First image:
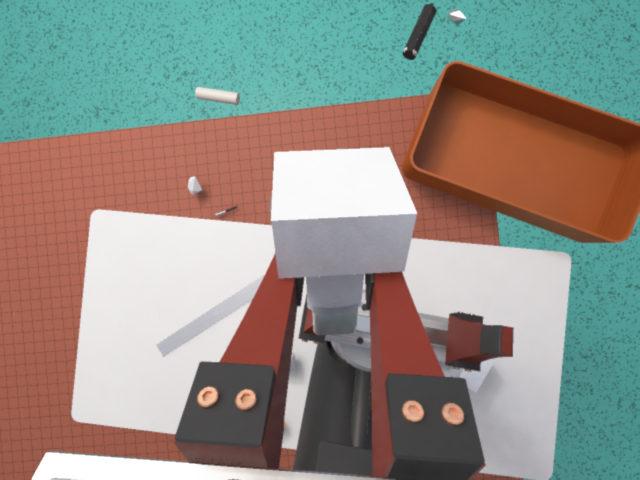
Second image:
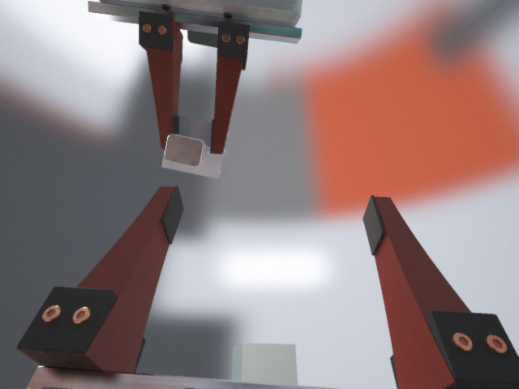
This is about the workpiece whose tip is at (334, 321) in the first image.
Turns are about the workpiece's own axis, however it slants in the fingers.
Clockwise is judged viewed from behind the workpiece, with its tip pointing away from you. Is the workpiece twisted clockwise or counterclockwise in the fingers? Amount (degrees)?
8° counterclockwise
